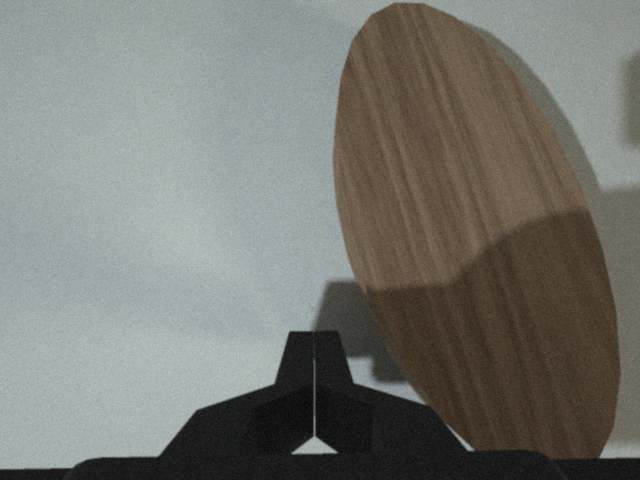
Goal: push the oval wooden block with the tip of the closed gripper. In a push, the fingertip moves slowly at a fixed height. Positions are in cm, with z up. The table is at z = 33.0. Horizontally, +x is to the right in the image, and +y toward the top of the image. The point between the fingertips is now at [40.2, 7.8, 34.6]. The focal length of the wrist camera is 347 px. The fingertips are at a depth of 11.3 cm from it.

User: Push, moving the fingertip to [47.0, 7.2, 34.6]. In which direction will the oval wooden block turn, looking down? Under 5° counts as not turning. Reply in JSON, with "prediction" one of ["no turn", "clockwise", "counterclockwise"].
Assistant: {"prediction": "counterclockwise"}

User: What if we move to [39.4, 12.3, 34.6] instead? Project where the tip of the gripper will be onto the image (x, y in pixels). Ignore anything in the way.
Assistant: [290, 219]
